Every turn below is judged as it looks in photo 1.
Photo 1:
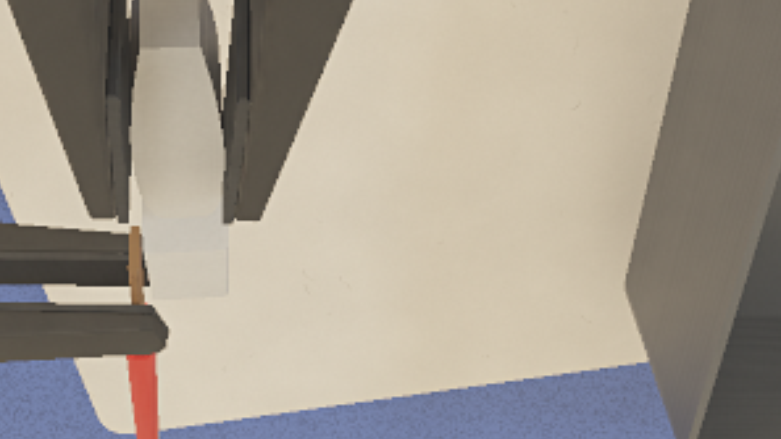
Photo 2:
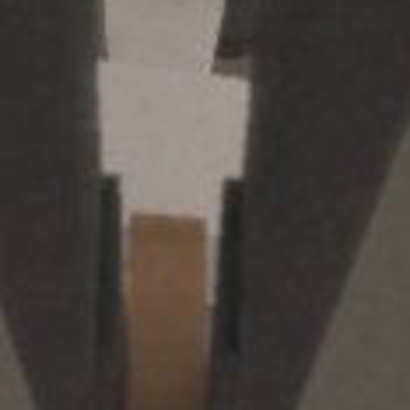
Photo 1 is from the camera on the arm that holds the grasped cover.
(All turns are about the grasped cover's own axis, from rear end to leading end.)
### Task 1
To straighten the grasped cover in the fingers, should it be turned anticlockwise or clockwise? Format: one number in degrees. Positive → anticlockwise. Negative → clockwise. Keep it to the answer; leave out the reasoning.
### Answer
-3
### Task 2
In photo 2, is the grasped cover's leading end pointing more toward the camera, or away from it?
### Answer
toward
